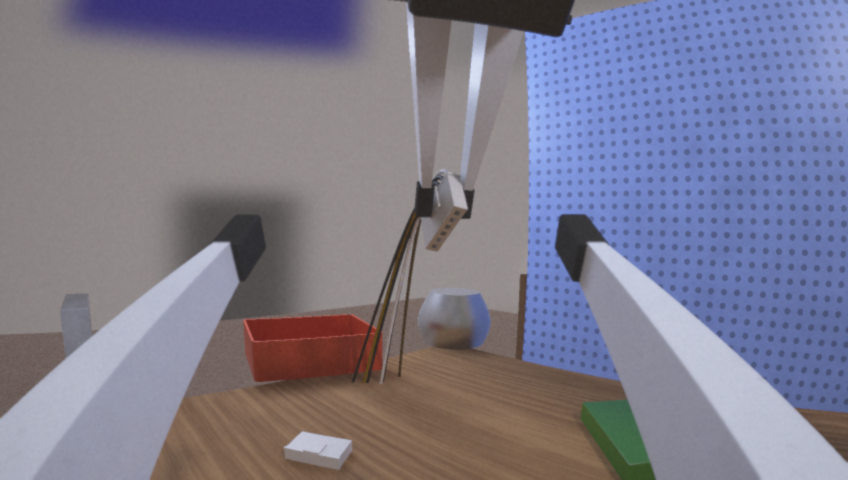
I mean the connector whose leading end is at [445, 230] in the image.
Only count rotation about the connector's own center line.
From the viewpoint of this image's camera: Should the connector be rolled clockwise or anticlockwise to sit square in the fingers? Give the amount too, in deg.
anticlockwise, 16 degrees
